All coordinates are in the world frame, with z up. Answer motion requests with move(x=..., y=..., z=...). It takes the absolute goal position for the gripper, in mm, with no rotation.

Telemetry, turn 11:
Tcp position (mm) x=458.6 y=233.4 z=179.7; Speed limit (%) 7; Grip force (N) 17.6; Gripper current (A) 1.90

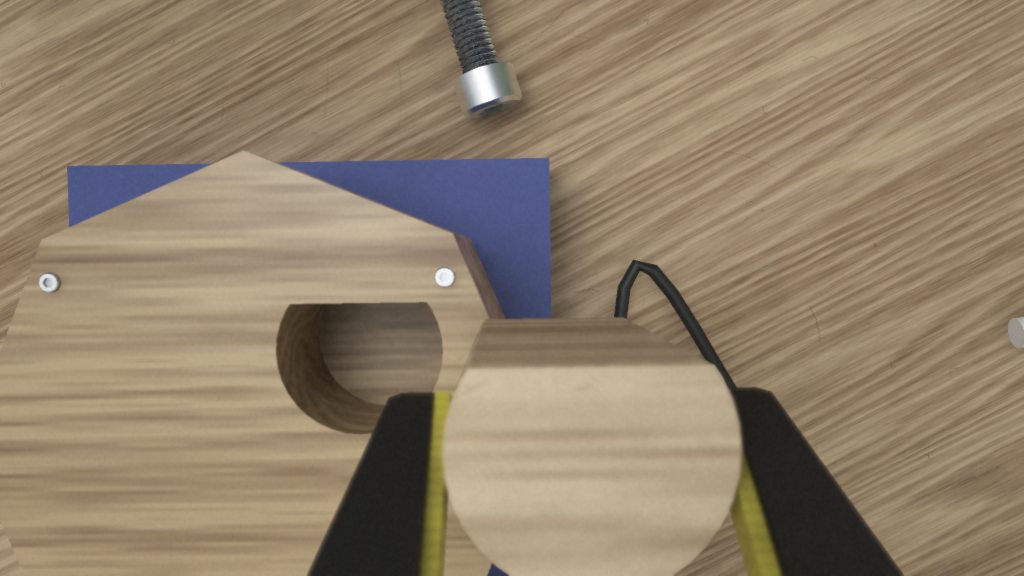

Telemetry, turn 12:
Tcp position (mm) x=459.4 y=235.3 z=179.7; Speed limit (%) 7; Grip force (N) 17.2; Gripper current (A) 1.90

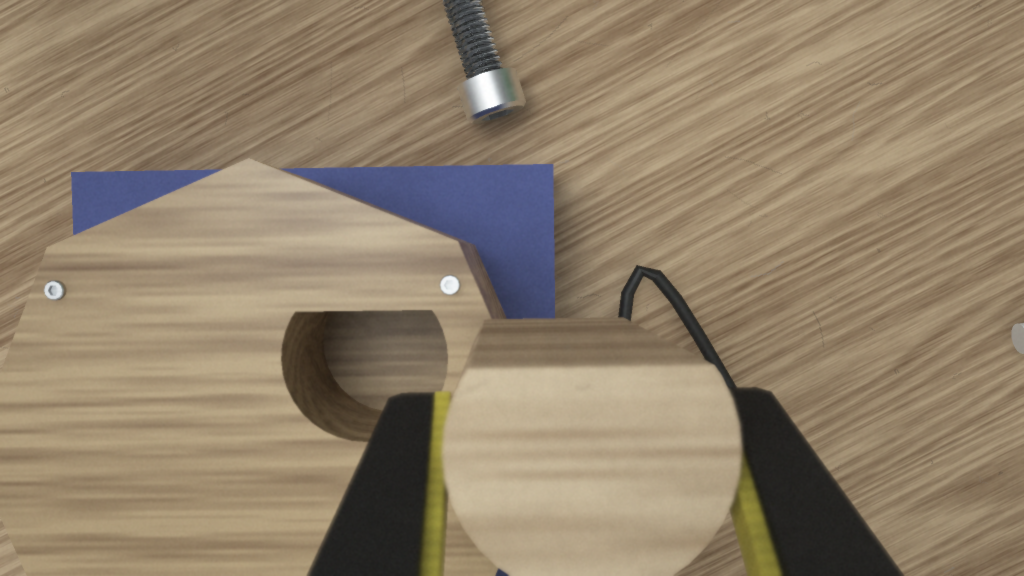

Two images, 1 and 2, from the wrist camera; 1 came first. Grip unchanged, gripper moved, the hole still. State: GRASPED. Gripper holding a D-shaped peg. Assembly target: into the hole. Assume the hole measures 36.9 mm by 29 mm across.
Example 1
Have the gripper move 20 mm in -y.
move(x=459.4, y=215.3, z=179.7)
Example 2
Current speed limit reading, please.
7%
